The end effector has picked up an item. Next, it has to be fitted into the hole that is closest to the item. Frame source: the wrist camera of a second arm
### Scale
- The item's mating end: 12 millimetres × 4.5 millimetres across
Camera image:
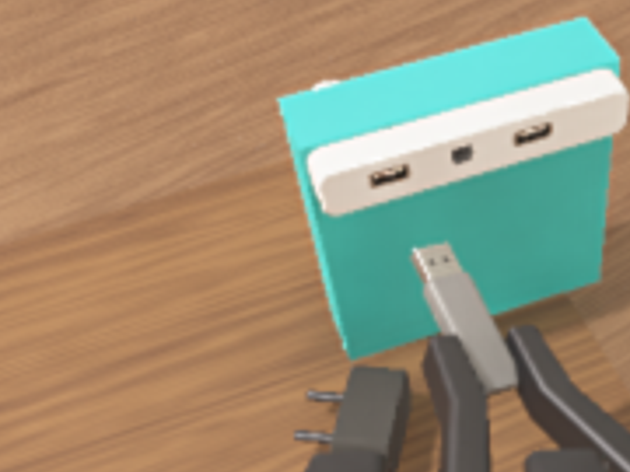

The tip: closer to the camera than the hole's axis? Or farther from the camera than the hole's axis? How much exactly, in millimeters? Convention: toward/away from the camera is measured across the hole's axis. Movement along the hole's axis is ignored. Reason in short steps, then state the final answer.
Tip at (429, 249), hole at (389, 176)
Gap along the axis ≈ 40.5 mm
Pushed straight in, it lands at (389, 169)
Its miss has a component of 5.9 px closer to the camera
Scale that way ≈ 2.15 px/mm
Offset = 5.9 / 2.15 = 2.7 mm
So: 2.7 mm closer
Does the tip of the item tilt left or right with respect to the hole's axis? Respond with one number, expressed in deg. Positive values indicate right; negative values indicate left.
-1
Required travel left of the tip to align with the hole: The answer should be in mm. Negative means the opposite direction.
1.0
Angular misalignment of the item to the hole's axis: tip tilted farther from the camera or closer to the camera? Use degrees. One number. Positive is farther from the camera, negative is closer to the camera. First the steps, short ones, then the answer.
If it were straight, the item would be seen about 49° from end-on
It's seen about 65° from end-on
Its back end leans 65 - 49 = 16° farther from the camera, so its tip points closer to the camera
So: -16
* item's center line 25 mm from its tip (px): (462, 316)
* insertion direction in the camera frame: [-0.35, -0.70, 0.62]
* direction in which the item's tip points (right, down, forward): [-0.42, -0.83, 0.37]
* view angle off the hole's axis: 44°
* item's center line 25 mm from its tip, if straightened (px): (457, 306)
